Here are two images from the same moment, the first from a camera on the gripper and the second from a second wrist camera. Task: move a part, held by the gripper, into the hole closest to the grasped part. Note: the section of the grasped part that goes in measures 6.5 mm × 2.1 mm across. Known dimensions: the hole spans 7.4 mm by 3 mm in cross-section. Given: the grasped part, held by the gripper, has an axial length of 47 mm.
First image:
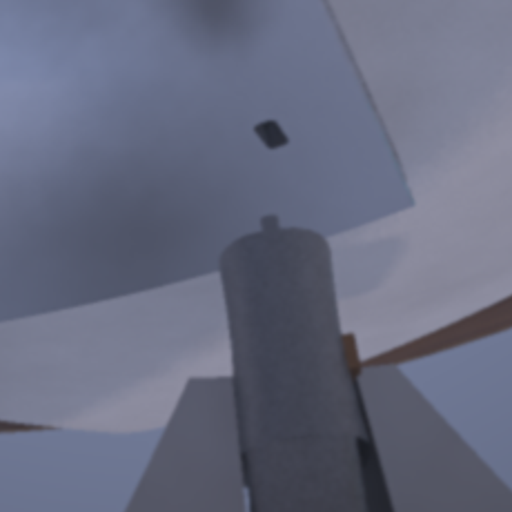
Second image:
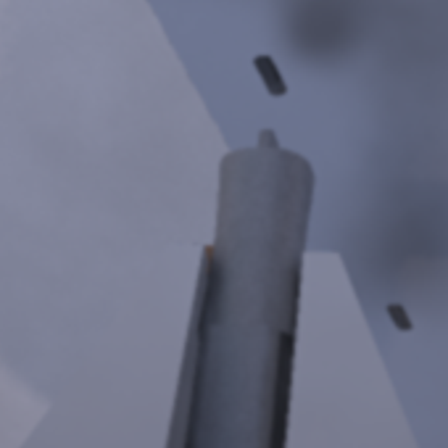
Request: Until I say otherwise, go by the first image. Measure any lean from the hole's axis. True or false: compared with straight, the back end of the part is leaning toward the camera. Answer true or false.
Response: true
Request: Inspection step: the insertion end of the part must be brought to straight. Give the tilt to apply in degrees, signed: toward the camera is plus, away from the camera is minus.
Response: 18°
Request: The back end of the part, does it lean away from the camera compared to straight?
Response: No
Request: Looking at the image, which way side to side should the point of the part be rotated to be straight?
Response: Left
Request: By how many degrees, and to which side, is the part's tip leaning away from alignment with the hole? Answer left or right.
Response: 3 degrees, right
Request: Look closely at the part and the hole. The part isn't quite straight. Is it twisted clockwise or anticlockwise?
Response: clockwise
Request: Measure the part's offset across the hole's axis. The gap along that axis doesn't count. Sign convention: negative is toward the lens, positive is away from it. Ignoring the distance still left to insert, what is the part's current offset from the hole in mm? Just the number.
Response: -2
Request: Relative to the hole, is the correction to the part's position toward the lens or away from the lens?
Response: Away from the lens
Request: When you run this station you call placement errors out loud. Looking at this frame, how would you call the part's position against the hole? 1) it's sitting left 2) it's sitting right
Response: 1
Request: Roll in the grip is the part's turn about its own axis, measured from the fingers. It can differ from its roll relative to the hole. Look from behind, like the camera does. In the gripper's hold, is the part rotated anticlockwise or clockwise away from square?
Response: It's rotated anticlockwise by 10 degrees.
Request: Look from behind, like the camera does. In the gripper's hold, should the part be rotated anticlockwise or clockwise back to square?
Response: It should be rotated clockwise by 10 degrees.
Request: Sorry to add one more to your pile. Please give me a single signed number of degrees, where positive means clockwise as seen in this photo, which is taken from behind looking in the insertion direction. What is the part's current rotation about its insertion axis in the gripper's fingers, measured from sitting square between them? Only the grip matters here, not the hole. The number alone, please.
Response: -10
